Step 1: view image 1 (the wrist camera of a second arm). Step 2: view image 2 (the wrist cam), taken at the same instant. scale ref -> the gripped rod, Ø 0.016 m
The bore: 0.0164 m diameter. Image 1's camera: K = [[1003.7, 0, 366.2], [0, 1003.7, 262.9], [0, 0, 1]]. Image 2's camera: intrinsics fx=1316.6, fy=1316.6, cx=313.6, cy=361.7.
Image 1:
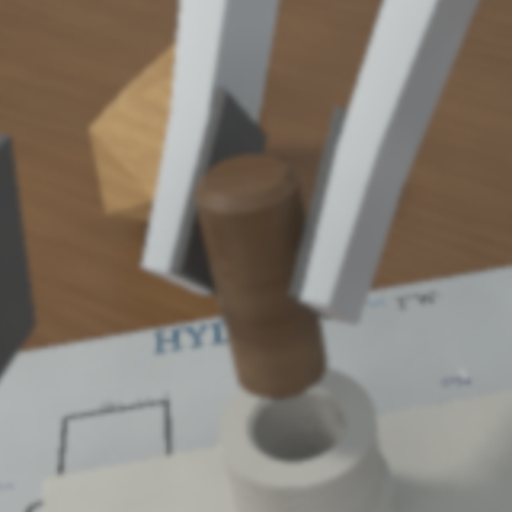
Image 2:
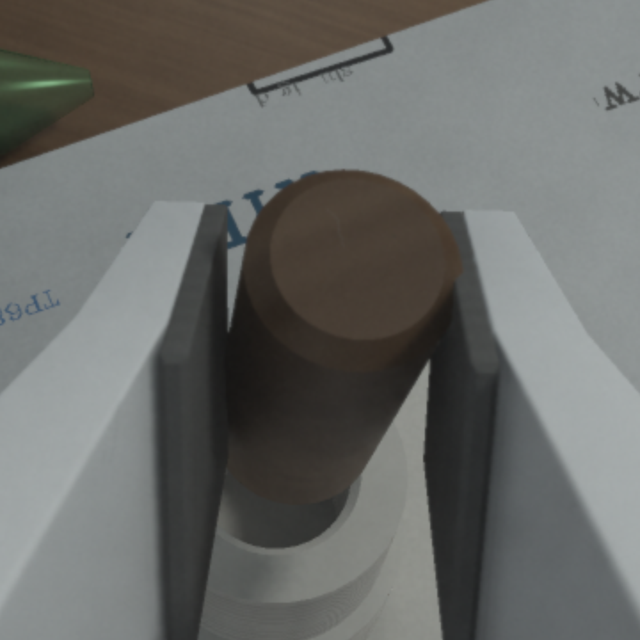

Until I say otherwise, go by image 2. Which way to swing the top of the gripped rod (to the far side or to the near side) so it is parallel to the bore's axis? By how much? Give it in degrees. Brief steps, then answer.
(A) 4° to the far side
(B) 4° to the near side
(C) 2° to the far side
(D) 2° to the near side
If it were straight, the gripped rod would be seen about 23° from end-on
It's seen about 19° from end-on
Its top leans 23 - 19 = 4° to the near side, so its tip points to the far side
Answer: A
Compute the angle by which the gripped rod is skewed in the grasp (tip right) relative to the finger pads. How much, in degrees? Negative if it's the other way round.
-7
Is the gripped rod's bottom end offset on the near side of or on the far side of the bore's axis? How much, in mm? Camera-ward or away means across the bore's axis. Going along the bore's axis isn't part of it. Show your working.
Image 2: tip at (292, 430), bore at (275, 471)
Image 1: tip at (283, 375), bore at (297, 422)
Let g be the gap along the axis, d the offset away from image 2's camera, and s the offset to the right in image 2
s ≈ 1.3 mm
In image 2 it looks 4.2 mm out along the axis: 0.36 g + 0.93 d - 0.01 s = 4.2
In image 1 it looks 8.4 mm out along the axis: 0.66 g - 0.64 d + 0.38 s = 8.4
Solving: g = 11.9 mm, d = -0.1 mm
Answer: Near side, 0.1 mm
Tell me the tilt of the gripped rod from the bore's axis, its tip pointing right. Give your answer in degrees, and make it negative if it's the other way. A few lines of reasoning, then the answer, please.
Tip at (292, 430)
30 mm back along its center line: (337, 311)
If it were straight, that would be at (313, 282)
The difference has a component of 27.7 px right
At about 12.89 px/mm, that's 27.7 / 12.89 = 2.1 mm
Its top leans asin(2.1 / 30) = 4° that way, so its tip points left
Answer: -4
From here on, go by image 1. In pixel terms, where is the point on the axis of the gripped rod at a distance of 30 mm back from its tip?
(255, 229)
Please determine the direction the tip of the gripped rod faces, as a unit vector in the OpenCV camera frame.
[0.10, 0.82, 0.57]
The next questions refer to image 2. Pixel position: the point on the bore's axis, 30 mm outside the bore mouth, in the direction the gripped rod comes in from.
(289, 347)
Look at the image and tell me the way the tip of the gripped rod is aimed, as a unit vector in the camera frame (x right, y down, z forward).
[-0.13, 0.35, 0.93]
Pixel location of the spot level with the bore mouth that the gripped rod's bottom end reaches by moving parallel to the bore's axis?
(286, 473)
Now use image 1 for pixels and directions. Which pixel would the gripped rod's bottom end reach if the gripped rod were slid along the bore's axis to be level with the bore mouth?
(291, 420)
